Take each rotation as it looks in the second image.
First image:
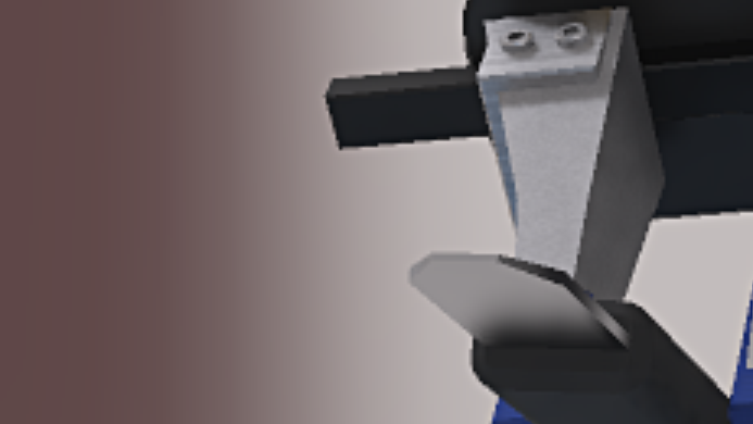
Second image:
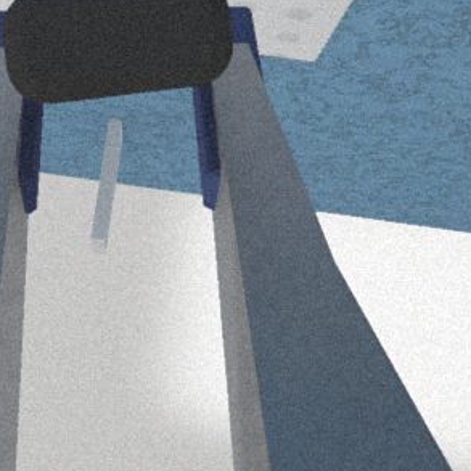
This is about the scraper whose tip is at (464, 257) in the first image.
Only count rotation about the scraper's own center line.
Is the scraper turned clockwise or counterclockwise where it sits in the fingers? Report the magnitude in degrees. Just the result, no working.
6° counterclockwise
